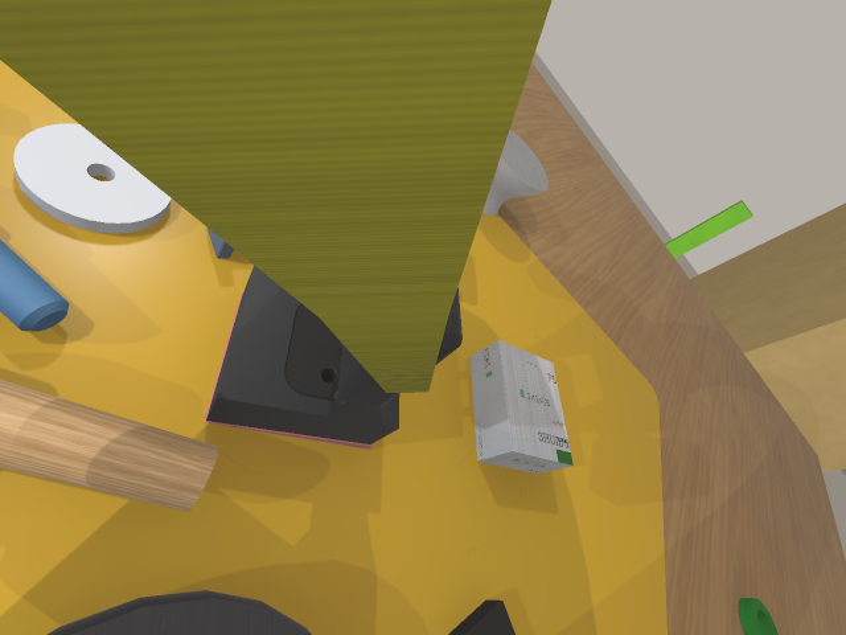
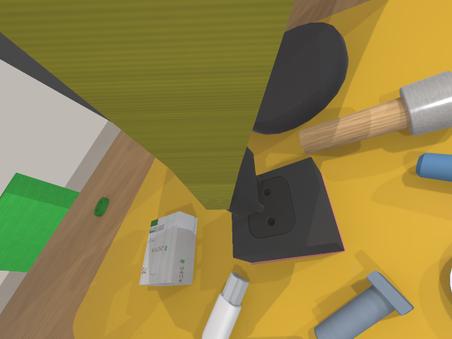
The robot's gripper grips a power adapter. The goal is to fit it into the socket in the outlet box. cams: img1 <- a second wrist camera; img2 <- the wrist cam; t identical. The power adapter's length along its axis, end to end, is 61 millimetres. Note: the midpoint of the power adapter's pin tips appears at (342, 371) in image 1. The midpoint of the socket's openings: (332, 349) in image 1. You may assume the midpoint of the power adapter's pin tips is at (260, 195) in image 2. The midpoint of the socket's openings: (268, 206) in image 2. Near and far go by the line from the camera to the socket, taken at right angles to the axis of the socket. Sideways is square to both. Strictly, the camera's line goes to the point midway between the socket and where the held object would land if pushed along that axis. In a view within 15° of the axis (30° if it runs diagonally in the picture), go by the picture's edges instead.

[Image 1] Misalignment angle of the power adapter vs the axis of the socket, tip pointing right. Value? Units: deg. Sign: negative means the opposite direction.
2

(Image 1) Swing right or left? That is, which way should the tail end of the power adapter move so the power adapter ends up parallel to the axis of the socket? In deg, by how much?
Right, 2 deg

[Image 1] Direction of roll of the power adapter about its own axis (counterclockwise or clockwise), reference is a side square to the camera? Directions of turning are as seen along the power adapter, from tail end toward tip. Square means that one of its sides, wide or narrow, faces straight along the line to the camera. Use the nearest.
Counterclockwise

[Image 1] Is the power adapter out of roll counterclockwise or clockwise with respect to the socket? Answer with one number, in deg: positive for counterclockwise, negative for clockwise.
0

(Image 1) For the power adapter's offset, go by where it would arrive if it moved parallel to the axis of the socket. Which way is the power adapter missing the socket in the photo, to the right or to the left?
It's missing it to the right.

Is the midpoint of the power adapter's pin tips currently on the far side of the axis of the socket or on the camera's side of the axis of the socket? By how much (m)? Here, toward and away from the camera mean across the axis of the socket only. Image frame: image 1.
Camera's side, 0.0045 m
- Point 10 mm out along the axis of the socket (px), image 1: (343, 336)
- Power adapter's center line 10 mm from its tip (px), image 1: (353, 358)
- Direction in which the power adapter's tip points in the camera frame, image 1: [-0.49, 0.49, 0.72]
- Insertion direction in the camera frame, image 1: [-0.53, 0.47, 0.71]
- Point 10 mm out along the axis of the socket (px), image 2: (260, 200)
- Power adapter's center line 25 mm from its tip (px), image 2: (240, 178)
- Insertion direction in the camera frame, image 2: [0.57, 0.44, 0.69]
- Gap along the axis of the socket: 0.0017 m
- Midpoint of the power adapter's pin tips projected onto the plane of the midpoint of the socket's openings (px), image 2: (261, 195)
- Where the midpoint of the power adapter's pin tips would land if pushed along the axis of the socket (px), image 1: (340, 372)
